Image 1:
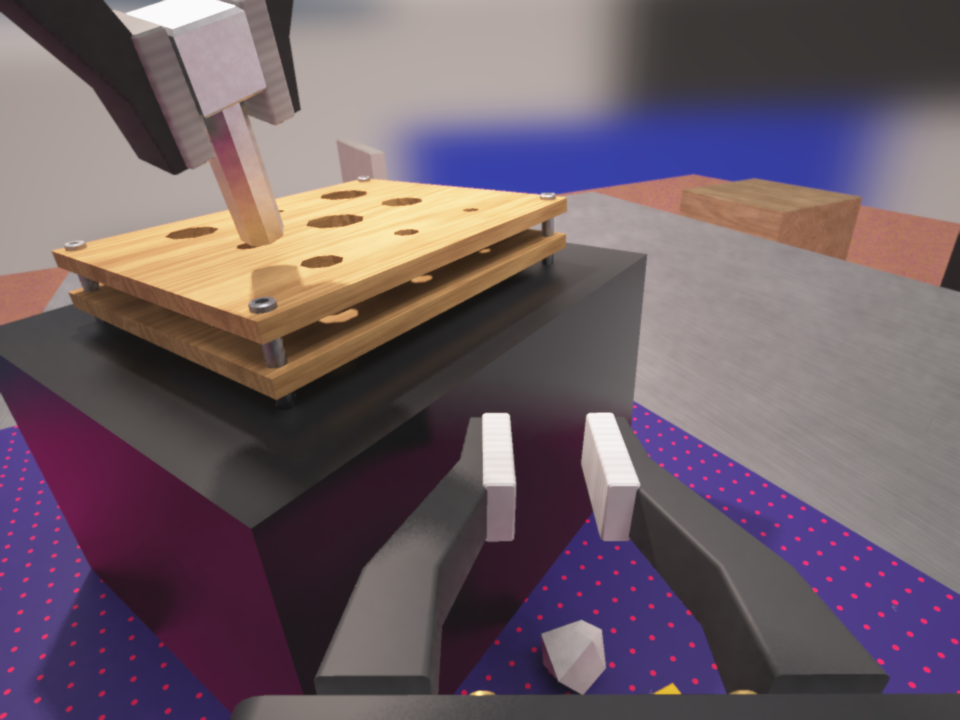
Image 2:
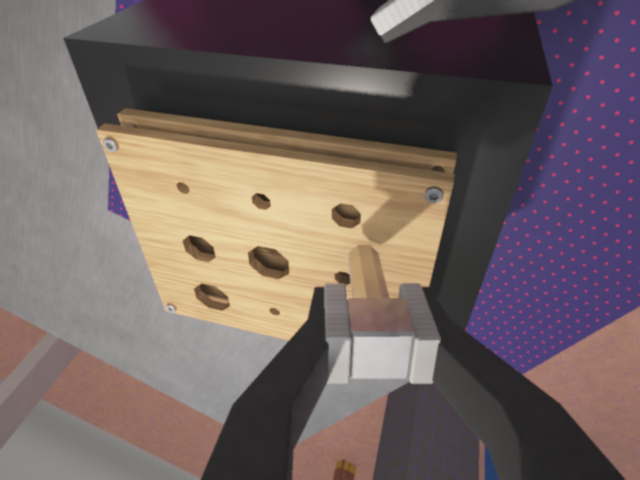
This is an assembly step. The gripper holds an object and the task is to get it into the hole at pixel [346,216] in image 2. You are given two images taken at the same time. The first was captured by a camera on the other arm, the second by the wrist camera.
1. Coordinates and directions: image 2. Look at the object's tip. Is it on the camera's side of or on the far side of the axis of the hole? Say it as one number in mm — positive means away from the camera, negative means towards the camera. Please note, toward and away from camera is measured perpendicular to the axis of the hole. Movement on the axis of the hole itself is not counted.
10

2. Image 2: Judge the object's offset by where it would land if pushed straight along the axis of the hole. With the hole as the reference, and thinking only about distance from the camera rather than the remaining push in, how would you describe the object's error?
Further from the camera than the target

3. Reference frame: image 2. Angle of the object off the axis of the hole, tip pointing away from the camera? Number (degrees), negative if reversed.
17.5

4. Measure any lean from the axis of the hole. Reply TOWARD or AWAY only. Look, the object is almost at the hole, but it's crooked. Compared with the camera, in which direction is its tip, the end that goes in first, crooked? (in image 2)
AWAY
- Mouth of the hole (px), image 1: (322, 261)
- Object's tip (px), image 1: (263, 235)
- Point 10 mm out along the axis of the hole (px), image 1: (315, 226)
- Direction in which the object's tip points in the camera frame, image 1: [0.01, 0.66, 0.75]
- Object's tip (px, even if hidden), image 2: (363, 256)
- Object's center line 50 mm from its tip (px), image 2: (379, 344)
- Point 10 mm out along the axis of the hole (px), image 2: (339, 232)
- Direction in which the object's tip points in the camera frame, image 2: [0.00, -0.47, 0.88]
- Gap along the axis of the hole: 8 mm
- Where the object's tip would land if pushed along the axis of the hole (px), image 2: (367, 242)
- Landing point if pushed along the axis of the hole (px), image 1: (270, 264)
